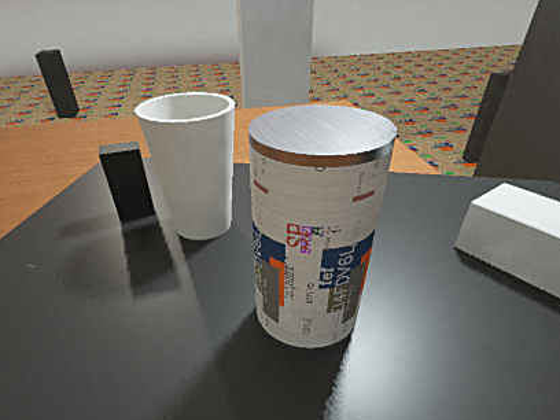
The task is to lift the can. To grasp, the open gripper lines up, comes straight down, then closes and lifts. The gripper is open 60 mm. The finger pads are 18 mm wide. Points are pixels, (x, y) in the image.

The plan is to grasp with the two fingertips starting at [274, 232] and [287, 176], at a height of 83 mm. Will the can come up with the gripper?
No
